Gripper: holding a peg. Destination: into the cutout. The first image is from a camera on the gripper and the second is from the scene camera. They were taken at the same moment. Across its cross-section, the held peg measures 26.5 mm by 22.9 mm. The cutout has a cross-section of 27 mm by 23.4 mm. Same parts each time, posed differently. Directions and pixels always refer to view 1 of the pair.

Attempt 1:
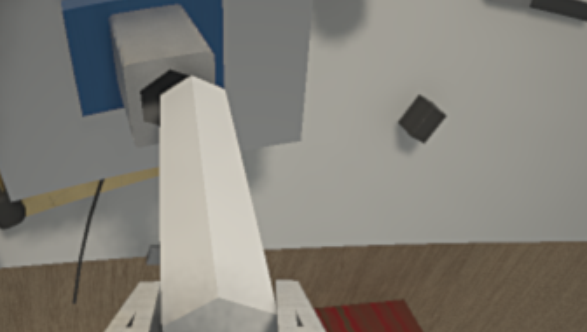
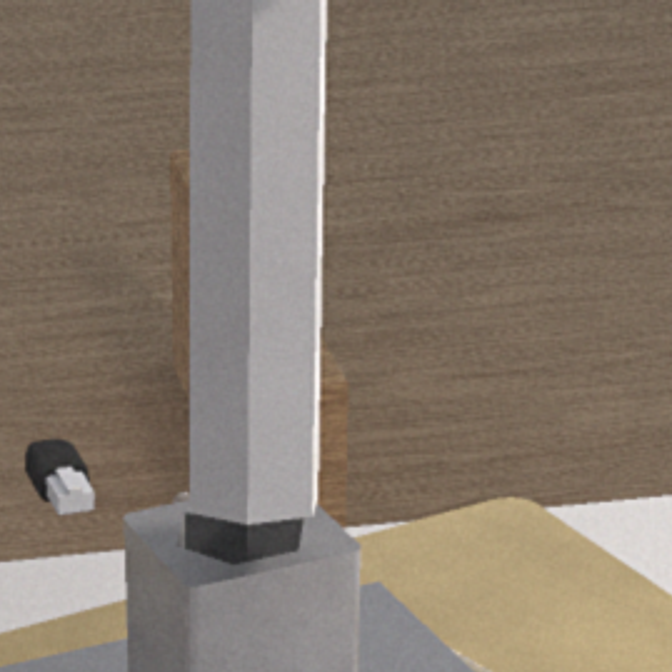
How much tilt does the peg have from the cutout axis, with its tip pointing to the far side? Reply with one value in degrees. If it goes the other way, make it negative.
8

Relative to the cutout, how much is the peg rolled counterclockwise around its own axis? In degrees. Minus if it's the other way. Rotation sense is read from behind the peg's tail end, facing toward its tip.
0

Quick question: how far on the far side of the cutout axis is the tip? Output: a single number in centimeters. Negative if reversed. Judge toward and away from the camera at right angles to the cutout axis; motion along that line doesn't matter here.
0.18

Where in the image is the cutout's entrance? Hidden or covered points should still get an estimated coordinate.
[172, 100]

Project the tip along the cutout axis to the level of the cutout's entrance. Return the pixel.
[188, 97]

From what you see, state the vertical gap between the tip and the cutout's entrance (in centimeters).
0.88

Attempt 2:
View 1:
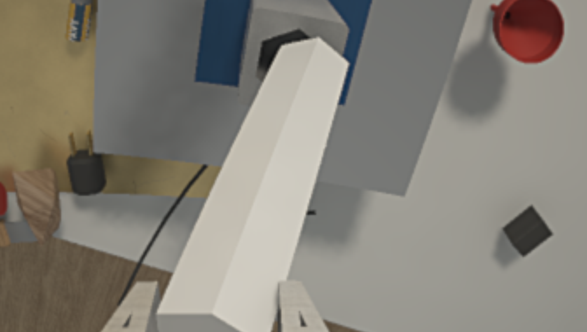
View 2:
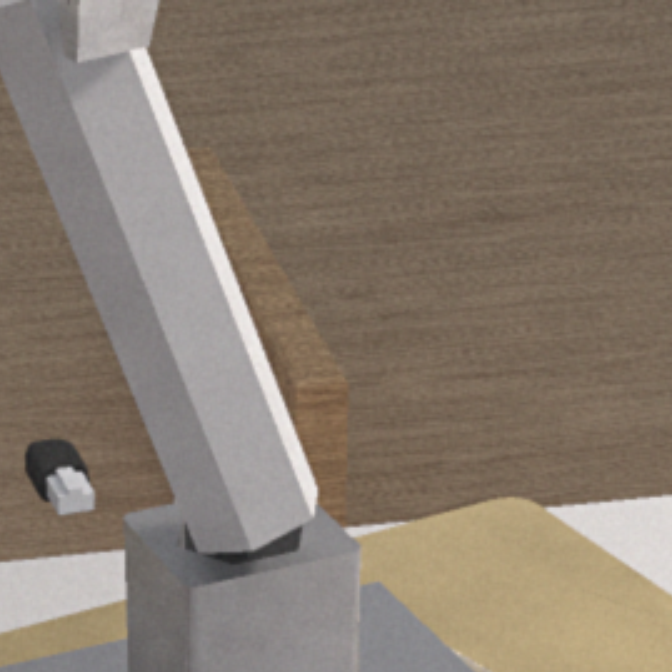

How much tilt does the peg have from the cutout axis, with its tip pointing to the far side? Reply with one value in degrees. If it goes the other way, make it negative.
-9

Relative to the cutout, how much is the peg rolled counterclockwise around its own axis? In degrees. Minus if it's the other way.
1

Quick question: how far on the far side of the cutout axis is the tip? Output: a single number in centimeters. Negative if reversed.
0.21

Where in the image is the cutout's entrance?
[291, 64]

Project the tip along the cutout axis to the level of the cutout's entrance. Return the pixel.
[310, 65]

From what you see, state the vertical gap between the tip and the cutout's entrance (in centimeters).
0.51
